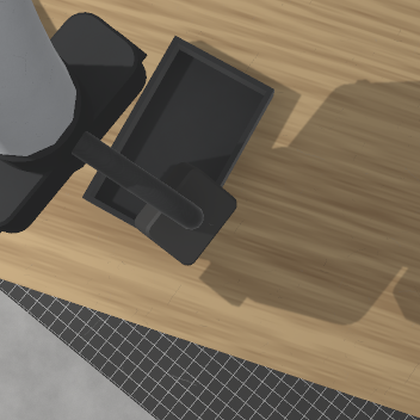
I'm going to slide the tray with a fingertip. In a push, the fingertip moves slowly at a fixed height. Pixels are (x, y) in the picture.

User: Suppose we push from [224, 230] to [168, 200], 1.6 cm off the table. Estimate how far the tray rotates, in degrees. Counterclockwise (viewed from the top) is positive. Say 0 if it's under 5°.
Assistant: -19

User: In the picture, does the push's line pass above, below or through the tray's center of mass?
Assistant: Below it

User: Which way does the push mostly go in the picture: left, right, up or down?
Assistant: left
